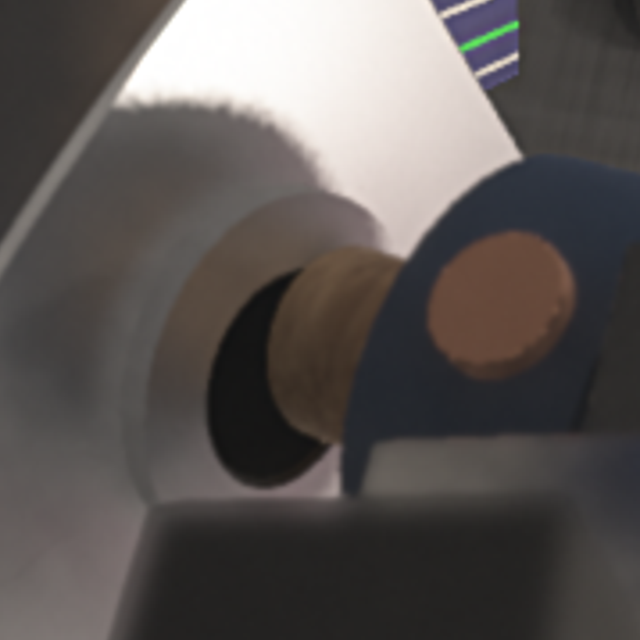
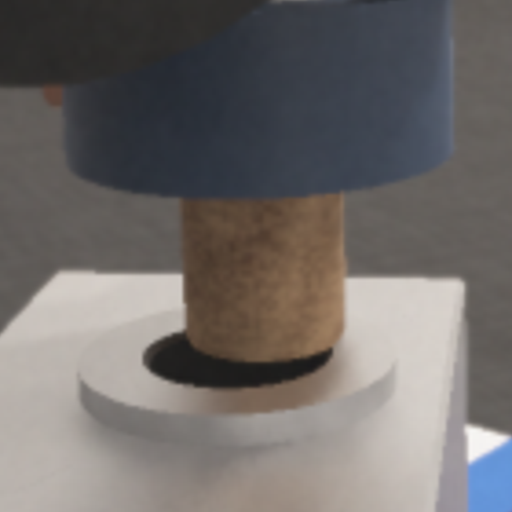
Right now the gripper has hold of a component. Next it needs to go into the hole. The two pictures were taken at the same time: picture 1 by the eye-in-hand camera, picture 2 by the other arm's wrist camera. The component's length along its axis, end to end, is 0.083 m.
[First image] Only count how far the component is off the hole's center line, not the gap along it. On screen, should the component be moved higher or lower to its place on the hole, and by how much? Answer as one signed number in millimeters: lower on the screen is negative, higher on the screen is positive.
-5 mm

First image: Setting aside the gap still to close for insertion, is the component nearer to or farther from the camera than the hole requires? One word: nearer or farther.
farther

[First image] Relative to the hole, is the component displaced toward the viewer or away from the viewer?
Away from the viewer

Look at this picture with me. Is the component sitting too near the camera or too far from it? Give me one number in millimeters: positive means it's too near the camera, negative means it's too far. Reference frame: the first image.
-4 mm
